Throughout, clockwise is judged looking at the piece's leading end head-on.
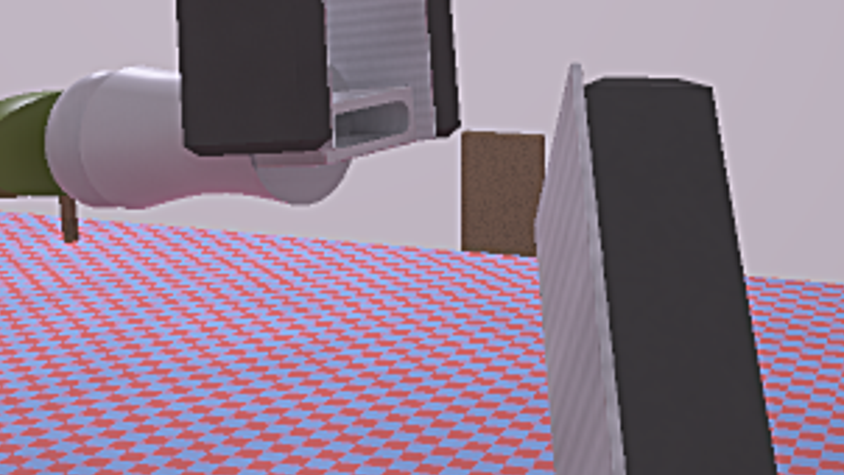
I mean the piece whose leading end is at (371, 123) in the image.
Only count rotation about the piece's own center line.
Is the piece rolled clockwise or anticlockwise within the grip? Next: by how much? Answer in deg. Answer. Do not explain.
5 degrees anticlockwise
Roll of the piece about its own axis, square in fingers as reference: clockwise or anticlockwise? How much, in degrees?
5 degrees anticlockwise
